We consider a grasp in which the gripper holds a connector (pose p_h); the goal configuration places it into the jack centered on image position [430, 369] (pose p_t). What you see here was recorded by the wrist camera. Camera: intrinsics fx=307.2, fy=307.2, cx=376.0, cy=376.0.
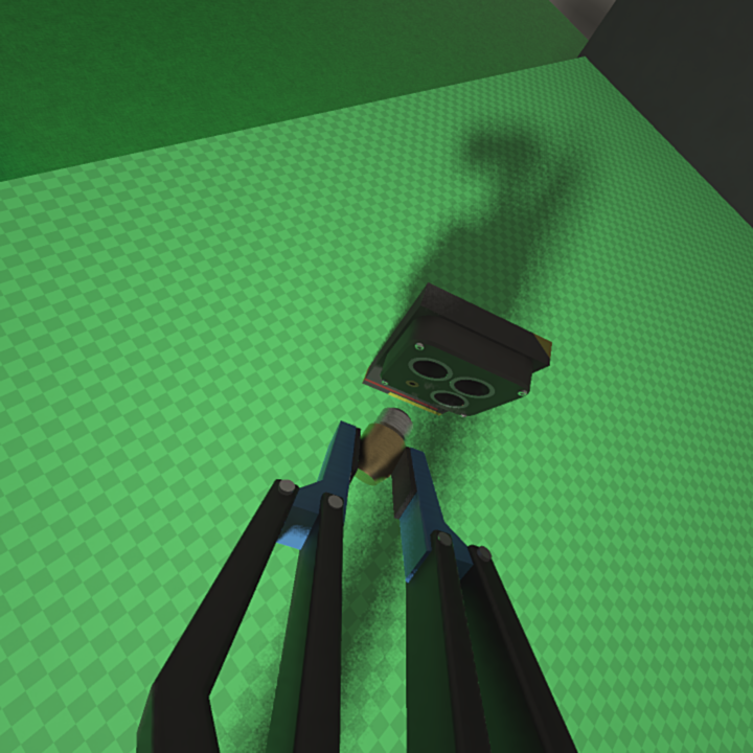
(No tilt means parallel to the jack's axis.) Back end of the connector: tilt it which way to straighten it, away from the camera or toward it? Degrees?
Away from the camera, 13°
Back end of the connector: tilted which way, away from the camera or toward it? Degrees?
Toward the camera, 13°
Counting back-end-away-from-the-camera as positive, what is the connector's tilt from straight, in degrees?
-13 degrees
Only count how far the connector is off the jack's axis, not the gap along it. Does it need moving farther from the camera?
No.
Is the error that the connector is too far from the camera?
Yes
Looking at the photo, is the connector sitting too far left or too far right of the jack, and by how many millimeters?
Too far left, 8.1 mm
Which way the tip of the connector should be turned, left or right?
It should be turned to the left.
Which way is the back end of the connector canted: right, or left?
It's canted left.
